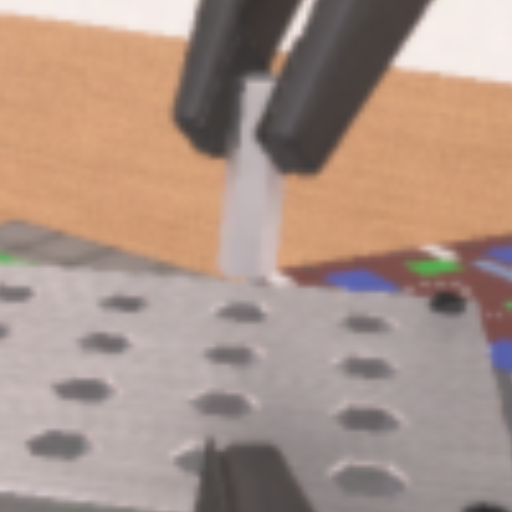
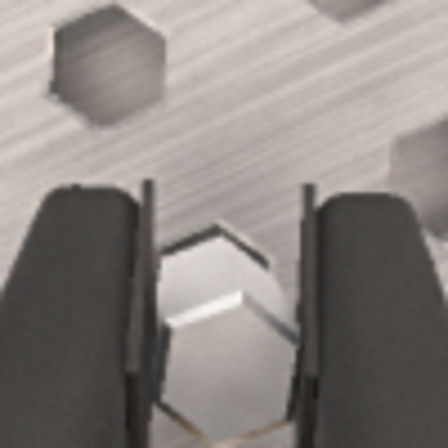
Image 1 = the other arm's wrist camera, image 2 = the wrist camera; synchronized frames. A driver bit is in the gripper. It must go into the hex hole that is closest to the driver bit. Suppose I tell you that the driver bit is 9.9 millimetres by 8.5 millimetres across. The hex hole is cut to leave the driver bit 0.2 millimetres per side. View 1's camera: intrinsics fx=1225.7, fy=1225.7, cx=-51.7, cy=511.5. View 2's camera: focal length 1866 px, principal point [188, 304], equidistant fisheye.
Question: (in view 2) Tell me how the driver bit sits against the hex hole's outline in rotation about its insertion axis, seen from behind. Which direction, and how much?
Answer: Clockwise, 3.9 degrees

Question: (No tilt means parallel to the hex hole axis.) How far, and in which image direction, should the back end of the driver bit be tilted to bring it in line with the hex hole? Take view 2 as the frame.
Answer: 1.8° to the left

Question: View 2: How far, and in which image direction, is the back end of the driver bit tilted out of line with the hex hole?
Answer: 1.8° to the right

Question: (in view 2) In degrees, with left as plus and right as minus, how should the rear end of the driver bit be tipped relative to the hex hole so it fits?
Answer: +1.8°
